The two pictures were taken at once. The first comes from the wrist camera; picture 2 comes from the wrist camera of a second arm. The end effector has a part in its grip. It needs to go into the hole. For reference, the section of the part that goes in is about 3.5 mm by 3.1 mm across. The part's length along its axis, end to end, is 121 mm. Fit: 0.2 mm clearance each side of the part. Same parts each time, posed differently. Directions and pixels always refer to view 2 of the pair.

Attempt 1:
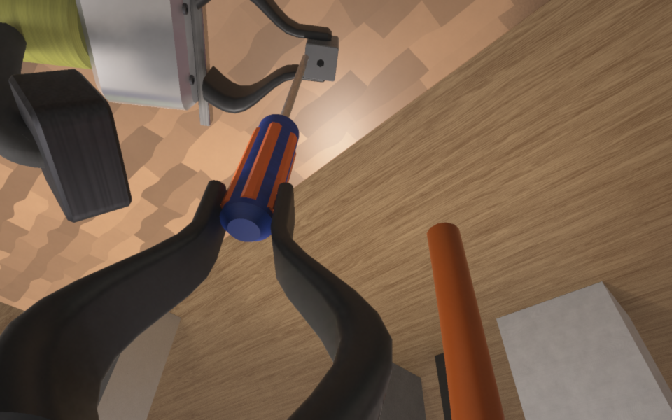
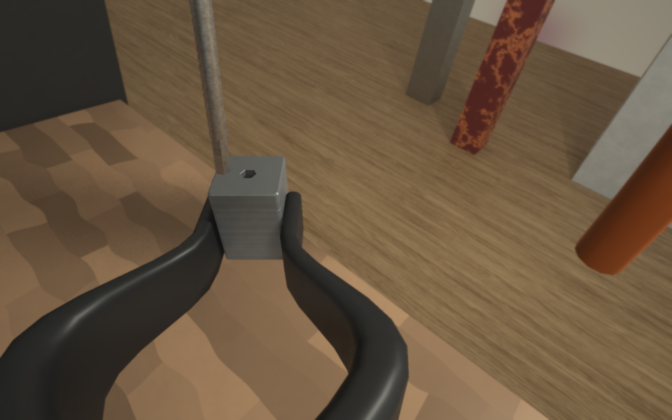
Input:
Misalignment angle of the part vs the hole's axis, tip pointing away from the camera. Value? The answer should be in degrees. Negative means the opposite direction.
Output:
5
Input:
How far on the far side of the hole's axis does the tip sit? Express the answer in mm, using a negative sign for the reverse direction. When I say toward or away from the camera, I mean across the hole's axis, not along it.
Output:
-6
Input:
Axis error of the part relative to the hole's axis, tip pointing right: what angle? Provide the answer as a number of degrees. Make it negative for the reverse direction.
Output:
-5

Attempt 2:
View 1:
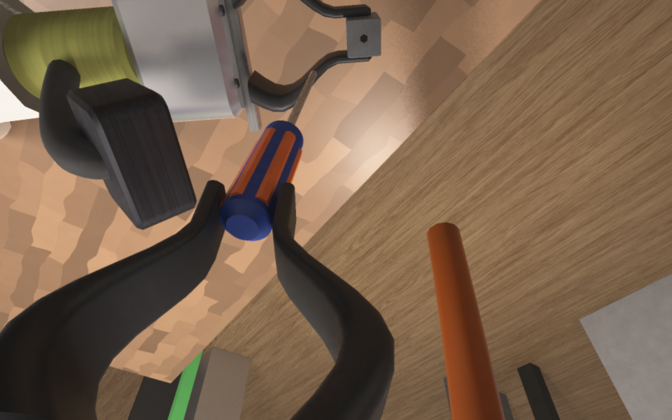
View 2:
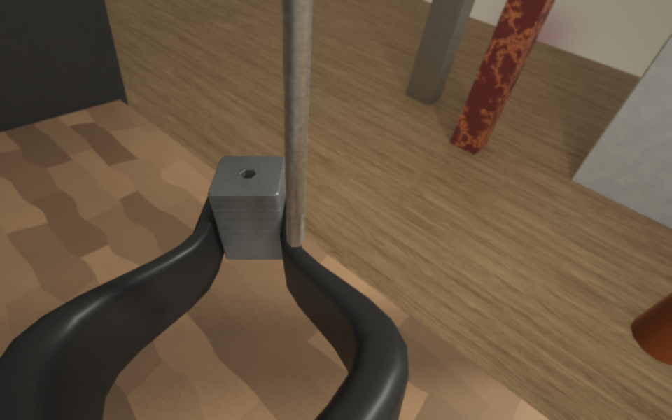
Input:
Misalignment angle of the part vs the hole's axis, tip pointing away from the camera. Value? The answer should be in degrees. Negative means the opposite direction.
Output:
7
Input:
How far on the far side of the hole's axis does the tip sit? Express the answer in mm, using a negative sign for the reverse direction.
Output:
-28
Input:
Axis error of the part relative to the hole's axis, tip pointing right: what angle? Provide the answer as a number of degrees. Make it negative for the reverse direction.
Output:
-3

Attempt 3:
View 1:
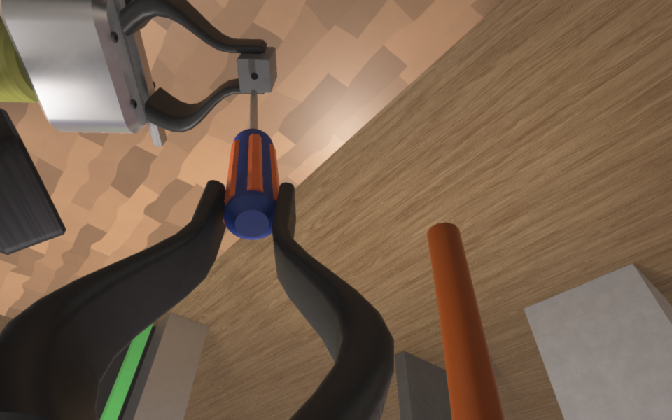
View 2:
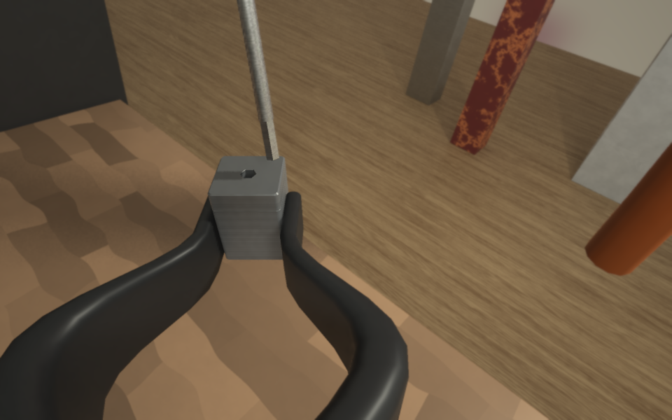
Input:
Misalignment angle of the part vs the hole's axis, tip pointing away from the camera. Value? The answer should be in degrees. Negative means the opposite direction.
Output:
-11
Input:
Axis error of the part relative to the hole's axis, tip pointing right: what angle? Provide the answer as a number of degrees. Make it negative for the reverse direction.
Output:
2

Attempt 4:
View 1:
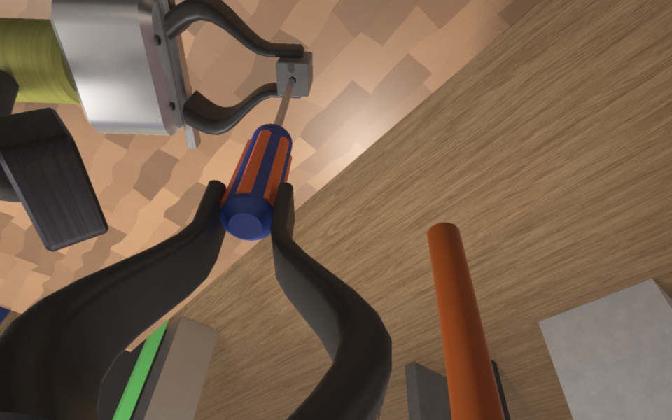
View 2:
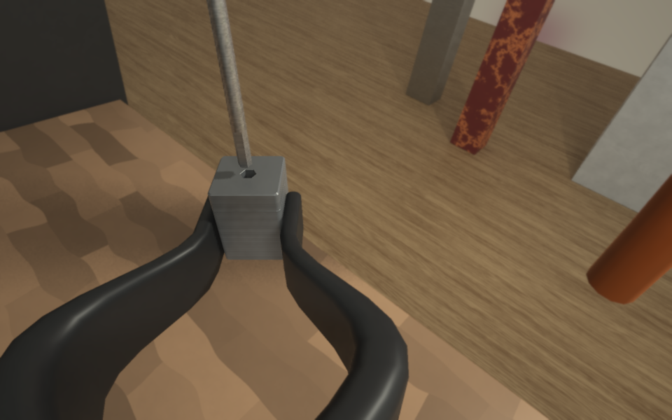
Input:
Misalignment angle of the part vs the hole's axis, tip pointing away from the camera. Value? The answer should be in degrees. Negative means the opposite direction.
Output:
-2
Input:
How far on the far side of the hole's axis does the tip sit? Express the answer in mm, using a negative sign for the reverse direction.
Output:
0
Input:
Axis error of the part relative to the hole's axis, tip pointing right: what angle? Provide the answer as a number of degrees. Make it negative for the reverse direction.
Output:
0

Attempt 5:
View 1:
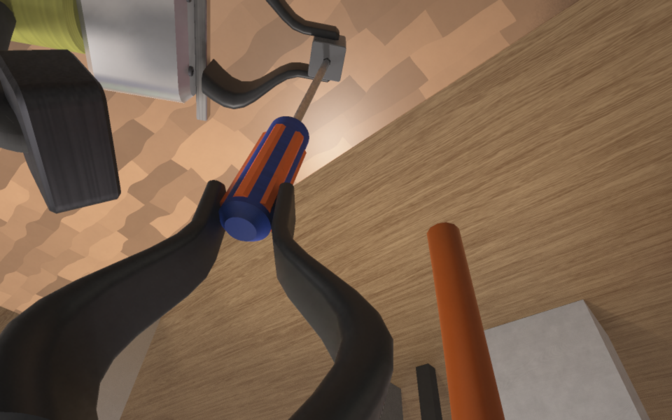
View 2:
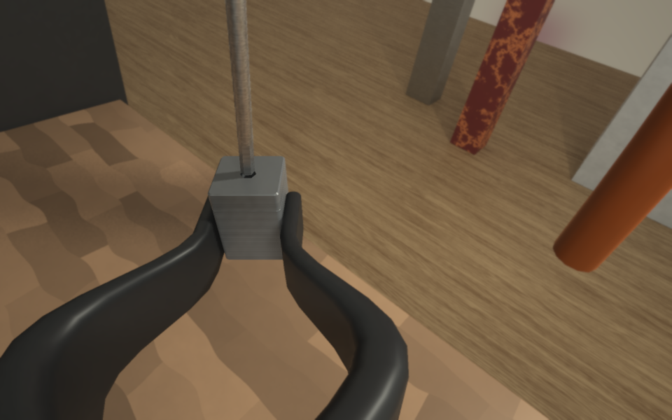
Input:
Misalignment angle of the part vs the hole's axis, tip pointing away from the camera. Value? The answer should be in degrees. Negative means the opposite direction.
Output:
10
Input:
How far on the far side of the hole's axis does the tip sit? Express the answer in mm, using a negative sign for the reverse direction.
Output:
0
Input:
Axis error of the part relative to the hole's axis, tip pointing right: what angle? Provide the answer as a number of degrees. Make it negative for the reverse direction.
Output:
-5

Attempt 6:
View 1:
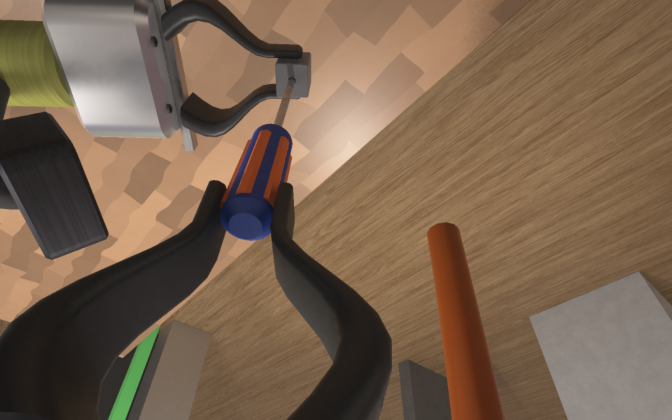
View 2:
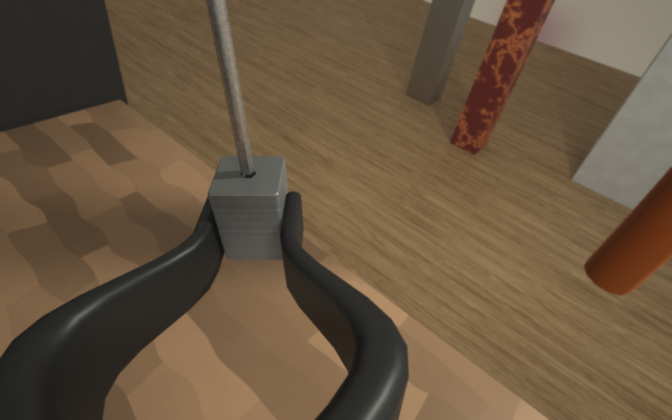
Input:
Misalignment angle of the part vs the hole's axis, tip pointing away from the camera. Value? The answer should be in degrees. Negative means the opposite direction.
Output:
0
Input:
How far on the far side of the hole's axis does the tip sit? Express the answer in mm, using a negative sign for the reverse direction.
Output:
0
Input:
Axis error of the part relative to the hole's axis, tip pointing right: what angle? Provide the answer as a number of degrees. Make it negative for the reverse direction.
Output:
0
